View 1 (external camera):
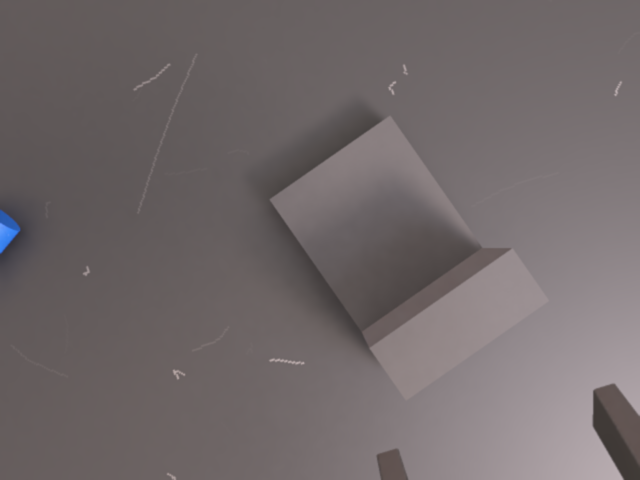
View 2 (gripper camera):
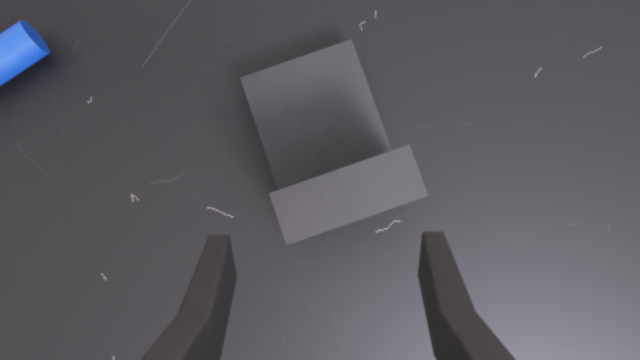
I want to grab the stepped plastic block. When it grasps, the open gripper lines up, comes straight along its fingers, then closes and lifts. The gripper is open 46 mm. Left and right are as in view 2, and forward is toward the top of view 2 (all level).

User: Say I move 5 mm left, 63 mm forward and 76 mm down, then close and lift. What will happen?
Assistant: The fingers miss it, and close on air.
